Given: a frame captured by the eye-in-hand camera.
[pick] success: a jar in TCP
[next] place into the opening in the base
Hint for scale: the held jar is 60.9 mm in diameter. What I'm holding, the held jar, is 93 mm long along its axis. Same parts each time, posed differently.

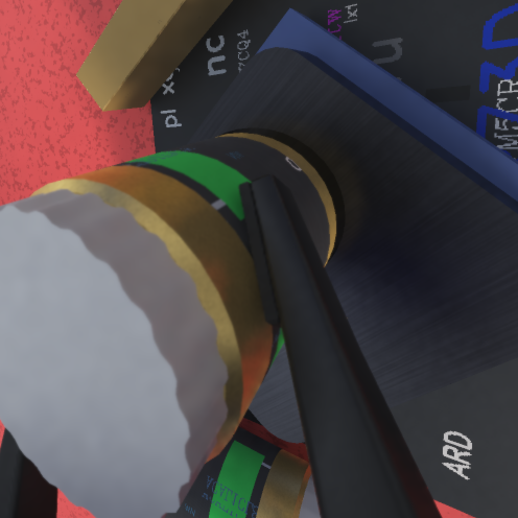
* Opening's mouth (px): (251, 209)

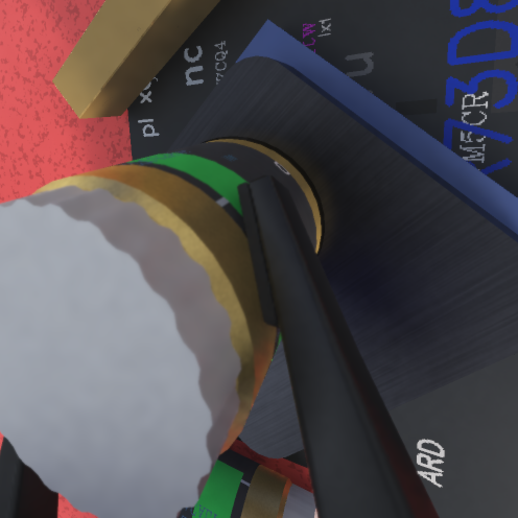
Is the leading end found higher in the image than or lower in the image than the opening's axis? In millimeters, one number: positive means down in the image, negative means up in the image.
0.0
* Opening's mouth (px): (231, 218)

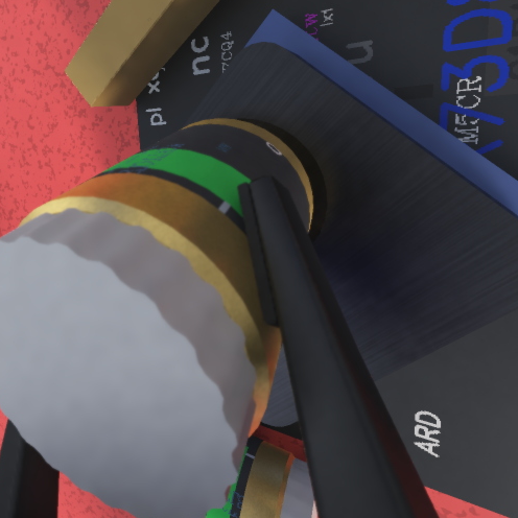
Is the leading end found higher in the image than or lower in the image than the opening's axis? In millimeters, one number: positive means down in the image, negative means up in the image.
-1.9
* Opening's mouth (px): (238, 197)
